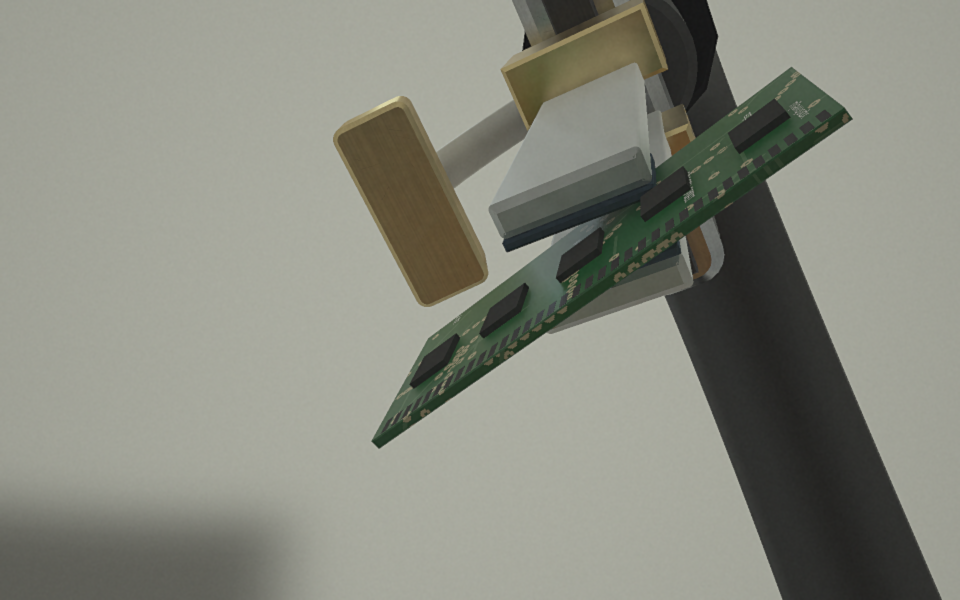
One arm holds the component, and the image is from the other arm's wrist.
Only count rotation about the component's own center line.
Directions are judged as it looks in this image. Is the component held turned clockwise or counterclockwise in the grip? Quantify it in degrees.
Counterclockwise, 16°
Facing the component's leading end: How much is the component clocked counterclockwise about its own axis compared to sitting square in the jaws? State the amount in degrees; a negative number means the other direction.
+16
